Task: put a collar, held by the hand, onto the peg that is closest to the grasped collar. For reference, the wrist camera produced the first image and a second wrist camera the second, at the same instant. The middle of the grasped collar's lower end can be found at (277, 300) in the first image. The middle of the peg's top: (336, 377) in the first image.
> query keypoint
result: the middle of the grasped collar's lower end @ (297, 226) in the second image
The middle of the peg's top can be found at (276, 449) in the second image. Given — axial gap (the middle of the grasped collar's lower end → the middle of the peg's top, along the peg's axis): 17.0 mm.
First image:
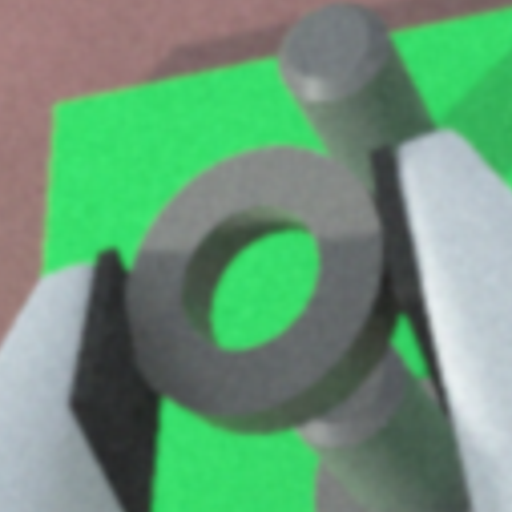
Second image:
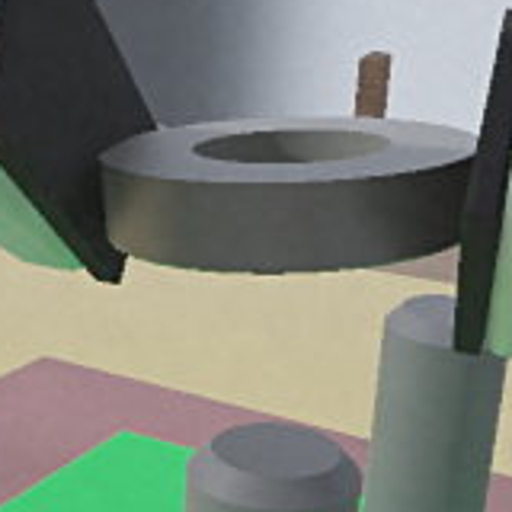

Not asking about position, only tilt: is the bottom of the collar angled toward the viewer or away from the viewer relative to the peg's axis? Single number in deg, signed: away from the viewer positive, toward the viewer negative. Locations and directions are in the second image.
-2
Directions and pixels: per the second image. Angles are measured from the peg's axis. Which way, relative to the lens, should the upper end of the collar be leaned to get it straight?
Toward the lens
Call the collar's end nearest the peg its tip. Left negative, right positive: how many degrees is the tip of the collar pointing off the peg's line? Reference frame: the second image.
8°
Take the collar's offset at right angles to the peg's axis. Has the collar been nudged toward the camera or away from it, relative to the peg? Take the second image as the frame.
Away from it
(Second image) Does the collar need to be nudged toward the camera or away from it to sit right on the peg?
Toward it
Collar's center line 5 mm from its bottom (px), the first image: (252, 279)
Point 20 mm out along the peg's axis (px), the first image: (269, 293)
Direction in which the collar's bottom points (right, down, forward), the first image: [0.46, 0.42, 0.78]
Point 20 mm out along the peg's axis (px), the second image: (298, 188)
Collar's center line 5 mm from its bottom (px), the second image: (293, 156)
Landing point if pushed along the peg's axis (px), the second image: (278, 445)
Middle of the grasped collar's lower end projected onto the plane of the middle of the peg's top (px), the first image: (334, 371)
